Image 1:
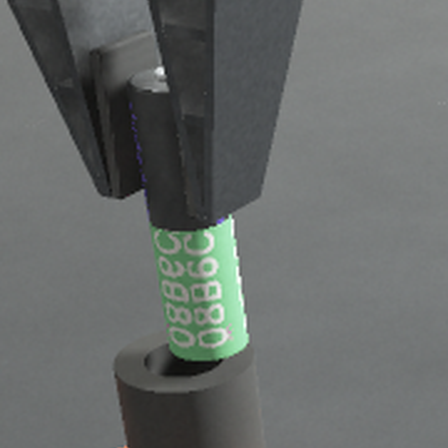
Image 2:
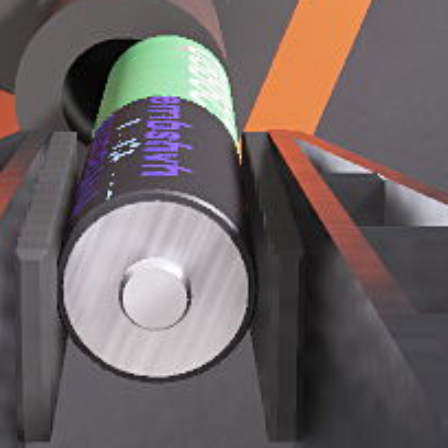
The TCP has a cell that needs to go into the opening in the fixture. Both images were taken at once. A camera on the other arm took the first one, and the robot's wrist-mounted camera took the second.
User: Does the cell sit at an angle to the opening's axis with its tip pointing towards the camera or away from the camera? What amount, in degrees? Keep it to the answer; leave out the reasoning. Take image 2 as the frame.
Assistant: 0°

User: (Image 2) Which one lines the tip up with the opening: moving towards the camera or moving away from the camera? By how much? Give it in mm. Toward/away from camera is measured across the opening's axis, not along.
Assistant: 1.8 mm away

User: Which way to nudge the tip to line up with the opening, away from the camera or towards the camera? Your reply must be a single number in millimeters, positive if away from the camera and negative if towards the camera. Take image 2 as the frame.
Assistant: 1.8

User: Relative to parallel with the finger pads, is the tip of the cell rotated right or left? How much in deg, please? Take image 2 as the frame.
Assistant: 1° right

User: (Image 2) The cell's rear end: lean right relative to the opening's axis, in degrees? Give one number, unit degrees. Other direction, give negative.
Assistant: -1

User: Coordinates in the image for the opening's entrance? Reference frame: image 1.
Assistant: (184, 358)

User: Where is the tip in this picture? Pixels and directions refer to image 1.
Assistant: (209, 344)

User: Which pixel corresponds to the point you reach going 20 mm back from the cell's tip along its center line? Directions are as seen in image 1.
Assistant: (194, 244)

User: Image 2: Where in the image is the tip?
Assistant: (167, 95)

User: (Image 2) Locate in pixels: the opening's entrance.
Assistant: (123, 99)

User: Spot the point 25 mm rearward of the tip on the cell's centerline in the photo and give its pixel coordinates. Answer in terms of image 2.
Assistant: (163, 169)

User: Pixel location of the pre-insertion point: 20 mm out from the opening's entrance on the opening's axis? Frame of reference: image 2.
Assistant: (114, 153)

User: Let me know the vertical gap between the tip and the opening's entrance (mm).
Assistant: 3.6

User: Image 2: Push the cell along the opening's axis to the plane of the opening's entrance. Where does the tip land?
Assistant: (168, 87)

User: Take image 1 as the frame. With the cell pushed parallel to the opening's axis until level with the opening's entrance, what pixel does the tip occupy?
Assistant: (211, 361)

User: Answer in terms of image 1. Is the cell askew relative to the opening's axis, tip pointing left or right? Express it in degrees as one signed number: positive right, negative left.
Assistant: 1
